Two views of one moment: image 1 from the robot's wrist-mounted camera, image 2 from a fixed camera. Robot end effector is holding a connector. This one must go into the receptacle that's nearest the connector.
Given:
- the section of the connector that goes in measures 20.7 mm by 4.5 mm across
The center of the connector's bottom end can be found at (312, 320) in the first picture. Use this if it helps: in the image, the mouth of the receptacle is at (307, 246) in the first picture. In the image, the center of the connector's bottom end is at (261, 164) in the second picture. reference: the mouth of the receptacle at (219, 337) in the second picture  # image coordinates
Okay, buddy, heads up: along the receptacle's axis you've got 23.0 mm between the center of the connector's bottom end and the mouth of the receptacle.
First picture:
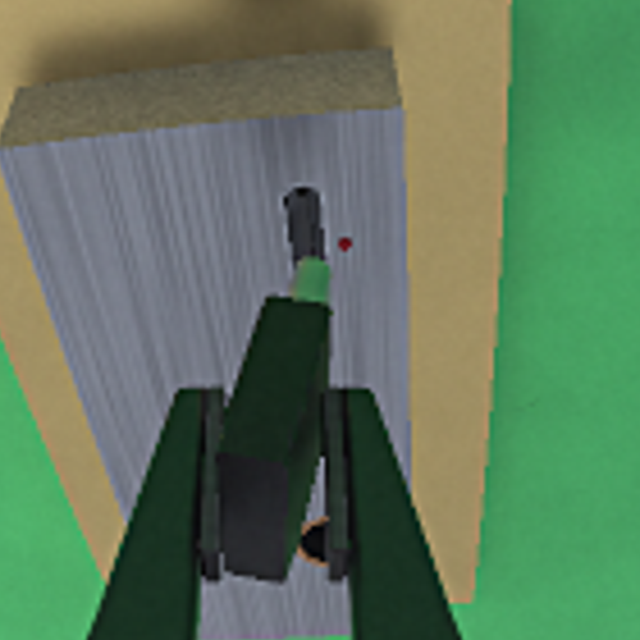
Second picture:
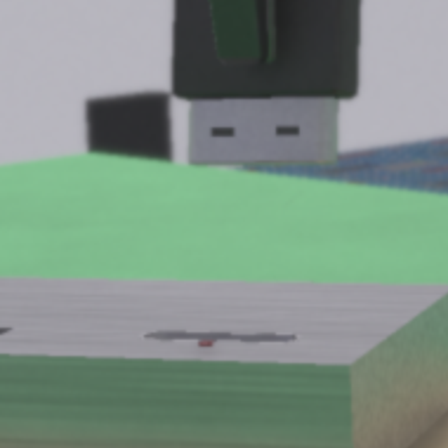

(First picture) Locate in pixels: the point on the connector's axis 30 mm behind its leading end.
(254, 520)
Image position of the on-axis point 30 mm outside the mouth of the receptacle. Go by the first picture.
(312, 402)
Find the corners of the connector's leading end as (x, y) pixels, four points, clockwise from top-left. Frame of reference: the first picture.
(295, 254), (333, 259), (327, 380), (293, 374)
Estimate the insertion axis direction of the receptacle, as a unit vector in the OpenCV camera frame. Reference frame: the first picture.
[0.00, -0.77, 0.63]
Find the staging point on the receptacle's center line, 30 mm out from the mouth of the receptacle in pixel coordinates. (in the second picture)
(209, 110)
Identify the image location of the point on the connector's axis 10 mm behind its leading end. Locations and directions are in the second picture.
(263, 87)
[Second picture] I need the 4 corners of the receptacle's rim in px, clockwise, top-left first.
(138, 338), (152, 331), (302, 335), (290, 343)
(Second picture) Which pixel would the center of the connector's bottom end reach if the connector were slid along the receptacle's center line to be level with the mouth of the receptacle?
(269, 339)
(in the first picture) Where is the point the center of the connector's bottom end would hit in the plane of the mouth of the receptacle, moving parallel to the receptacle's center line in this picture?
(307, 206)
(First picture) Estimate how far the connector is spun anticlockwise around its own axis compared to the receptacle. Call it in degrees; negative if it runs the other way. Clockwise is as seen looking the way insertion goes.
-6
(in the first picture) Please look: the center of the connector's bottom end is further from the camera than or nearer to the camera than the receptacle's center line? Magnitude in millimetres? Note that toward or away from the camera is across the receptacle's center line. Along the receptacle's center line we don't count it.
Nearer, 7.1 mm
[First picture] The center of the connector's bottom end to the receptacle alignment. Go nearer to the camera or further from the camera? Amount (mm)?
Further, 7.1 mm
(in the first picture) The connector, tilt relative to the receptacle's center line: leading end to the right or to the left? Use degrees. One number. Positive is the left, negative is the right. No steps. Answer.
-13
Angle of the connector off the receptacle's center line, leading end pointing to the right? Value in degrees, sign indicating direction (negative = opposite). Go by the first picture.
13
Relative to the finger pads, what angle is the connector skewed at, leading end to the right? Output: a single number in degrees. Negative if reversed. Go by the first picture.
13
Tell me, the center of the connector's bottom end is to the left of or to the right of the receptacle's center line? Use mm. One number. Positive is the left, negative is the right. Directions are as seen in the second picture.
-6.4
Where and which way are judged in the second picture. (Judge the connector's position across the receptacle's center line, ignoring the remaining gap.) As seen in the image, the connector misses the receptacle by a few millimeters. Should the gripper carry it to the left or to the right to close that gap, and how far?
To the left, 6.4 mm
